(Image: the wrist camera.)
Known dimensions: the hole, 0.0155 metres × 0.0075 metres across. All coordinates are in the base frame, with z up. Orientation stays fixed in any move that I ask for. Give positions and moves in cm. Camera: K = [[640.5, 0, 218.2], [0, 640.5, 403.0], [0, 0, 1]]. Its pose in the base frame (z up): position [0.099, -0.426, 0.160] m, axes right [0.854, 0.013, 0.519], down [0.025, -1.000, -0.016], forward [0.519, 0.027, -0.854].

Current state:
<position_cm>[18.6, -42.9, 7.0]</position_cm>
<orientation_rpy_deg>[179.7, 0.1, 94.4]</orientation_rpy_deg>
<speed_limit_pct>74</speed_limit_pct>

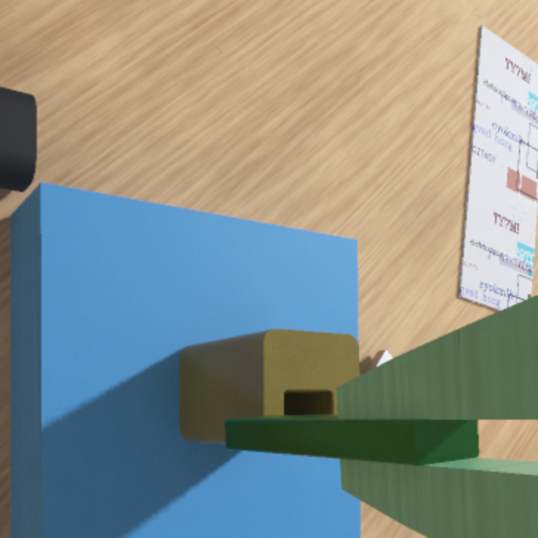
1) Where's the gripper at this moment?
[18.6, -42.9, 7.0]
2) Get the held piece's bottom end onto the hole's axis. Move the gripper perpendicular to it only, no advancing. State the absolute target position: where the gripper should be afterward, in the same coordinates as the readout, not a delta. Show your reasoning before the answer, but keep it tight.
Now at [18.6, -42.9, 7.0]
Move by [1.7, 0.7, 0.0]
x: 18.6 + 1.7 = 20.3
y: -42.9 + 0.7 = -42.2
z: 7.0 + 0.0 = 7.0
Final answer: [20.3, -42.2, 7.0]
